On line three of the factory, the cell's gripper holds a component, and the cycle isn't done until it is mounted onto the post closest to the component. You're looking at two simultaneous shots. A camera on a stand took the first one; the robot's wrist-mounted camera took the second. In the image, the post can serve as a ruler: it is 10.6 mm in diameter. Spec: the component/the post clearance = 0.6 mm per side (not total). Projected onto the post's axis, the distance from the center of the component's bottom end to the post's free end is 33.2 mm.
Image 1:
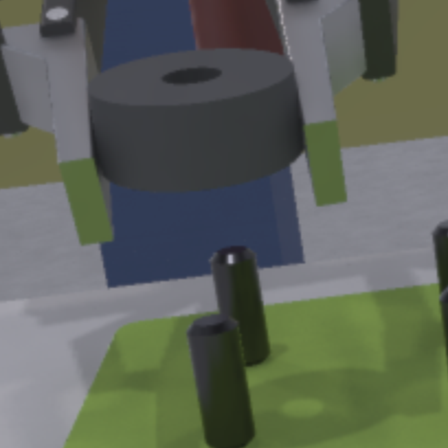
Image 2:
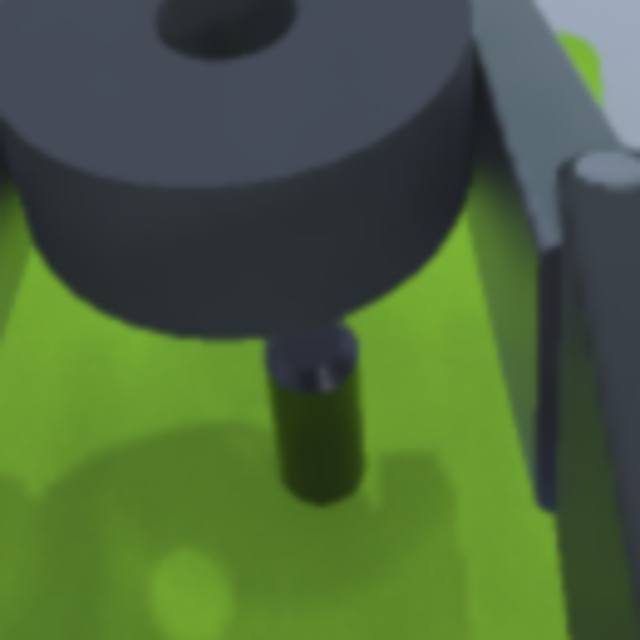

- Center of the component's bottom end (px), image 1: (203, 158)
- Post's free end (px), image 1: (210, 319)
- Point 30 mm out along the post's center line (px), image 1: (187, 180)
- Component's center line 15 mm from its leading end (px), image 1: (193, 87)
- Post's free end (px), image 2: (310, 342)
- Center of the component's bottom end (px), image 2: (248, 168)
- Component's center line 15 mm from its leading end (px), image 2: (229, 38)
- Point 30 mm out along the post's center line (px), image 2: (292, 159)
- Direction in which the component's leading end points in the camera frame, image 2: [0.08, 0.75, 0.66]
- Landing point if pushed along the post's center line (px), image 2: (275, 371)
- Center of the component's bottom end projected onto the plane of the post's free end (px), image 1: (229, 311)
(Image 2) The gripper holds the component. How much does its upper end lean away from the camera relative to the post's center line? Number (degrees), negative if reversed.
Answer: 6
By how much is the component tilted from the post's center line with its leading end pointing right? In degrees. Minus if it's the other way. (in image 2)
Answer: 1
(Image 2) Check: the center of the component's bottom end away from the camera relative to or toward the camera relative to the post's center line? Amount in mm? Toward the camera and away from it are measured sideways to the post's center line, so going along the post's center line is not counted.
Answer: Toward, 3 mm
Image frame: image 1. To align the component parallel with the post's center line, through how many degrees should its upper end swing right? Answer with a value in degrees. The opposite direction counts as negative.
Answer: -1
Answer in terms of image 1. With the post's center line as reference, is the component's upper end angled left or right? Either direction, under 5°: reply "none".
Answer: none
